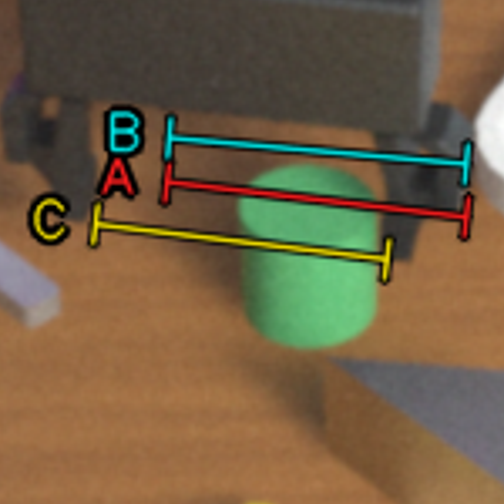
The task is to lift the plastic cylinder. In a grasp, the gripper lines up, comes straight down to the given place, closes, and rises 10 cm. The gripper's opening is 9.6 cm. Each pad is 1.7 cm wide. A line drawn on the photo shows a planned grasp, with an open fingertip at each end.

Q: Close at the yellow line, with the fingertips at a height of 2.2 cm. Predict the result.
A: It's held firmly, and lifts cleanly.
